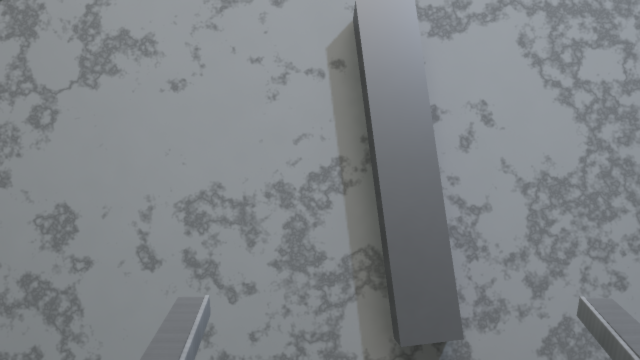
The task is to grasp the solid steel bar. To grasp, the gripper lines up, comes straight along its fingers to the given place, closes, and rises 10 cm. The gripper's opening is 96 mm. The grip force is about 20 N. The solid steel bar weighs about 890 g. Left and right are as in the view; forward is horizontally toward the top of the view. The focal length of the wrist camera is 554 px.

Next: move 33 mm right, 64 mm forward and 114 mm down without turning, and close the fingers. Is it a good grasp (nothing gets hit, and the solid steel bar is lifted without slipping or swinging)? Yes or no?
Yes
